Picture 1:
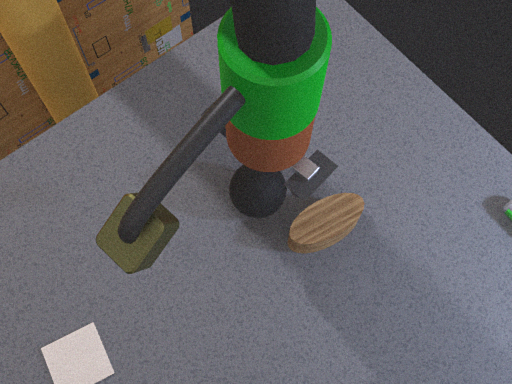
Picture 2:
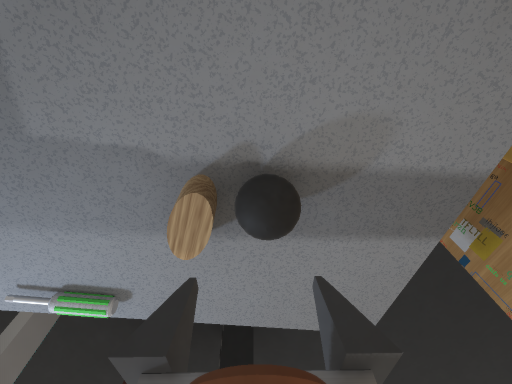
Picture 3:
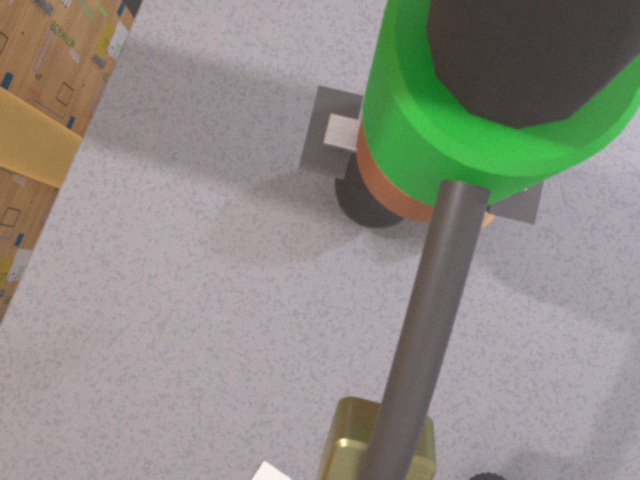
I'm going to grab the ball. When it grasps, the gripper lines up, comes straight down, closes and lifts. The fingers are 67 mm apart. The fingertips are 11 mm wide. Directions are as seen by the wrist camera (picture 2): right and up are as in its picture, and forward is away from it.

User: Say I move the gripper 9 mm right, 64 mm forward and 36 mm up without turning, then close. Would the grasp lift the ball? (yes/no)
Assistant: yes

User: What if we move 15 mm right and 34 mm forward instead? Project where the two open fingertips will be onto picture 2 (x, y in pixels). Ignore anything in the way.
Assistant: [229, 264] and [322, 263]

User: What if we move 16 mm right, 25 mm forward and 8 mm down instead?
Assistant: [230, 280] and [328, 279]

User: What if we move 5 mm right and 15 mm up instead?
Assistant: [205, 257] and [321, 255]
